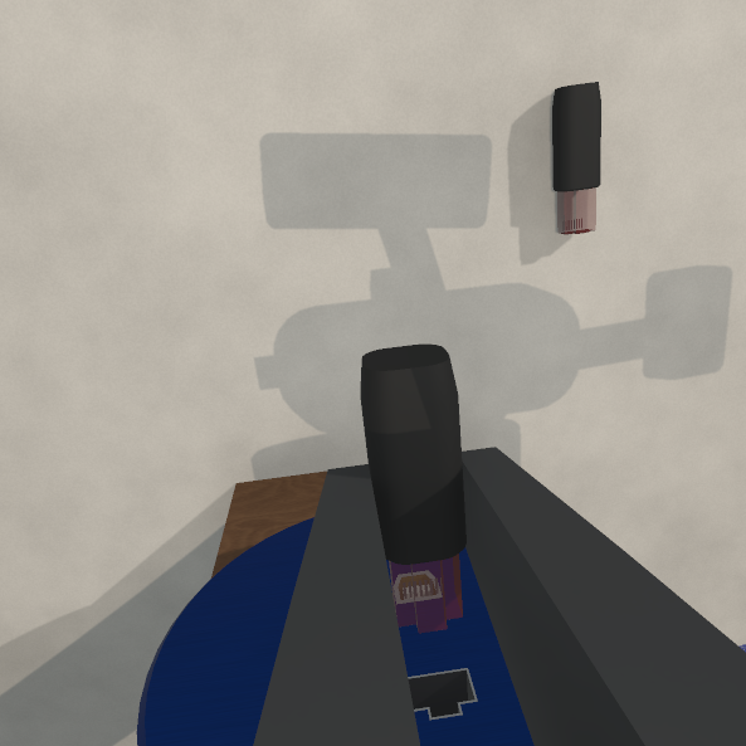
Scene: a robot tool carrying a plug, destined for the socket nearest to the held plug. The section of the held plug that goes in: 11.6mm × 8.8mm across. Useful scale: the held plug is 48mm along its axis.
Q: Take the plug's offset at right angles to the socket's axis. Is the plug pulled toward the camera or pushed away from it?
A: pushed
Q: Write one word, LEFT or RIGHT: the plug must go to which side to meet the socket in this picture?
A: RIGHT
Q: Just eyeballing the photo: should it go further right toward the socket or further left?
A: It should go further right.
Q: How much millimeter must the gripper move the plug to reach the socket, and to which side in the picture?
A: 1 mm to the right
